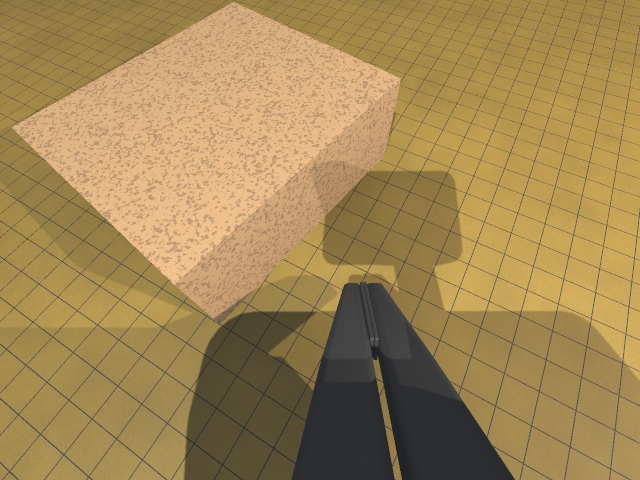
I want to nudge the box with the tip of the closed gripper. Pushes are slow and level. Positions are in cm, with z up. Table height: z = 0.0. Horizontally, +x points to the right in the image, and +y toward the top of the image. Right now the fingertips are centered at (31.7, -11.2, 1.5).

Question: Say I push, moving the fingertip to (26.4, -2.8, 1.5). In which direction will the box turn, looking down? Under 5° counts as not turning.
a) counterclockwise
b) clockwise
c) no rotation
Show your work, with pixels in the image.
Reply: The push goes from (362, 290) to (248, 136).
In the image, it goes mostly up.
The center of mass is at (227, 143). Projected to the push's height, it's at (232, 154).
The push's line passes right of the center of mass.
Pushing up, right of the center of mass, turns it counterclockwise.
Answer: a

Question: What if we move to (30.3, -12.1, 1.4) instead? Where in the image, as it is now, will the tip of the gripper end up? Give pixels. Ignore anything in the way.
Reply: (325, 314)

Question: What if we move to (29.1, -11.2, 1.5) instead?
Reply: (295, 291)
